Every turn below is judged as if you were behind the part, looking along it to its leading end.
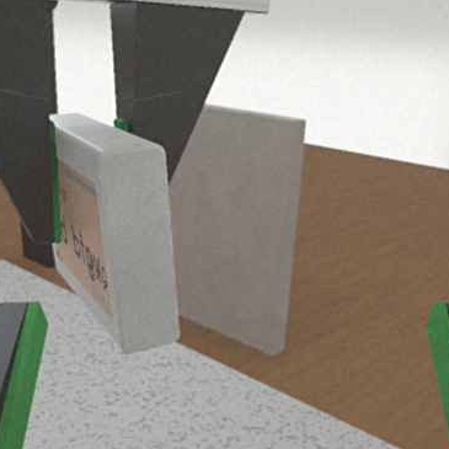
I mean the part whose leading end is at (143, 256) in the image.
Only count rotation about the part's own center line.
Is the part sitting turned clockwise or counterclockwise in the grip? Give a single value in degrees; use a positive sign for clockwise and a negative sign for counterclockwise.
5
